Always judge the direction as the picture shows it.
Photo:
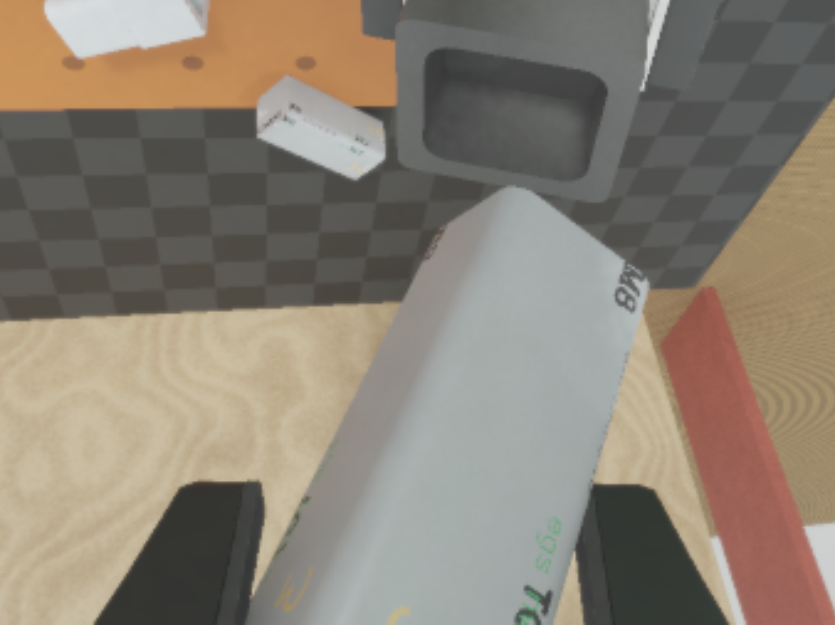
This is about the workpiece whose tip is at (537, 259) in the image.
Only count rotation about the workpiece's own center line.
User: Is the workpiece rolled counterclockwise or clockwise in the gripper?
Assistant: clockwise

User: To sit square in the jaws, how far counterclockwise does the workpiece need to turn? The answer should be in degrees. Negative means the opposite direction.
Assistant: 29
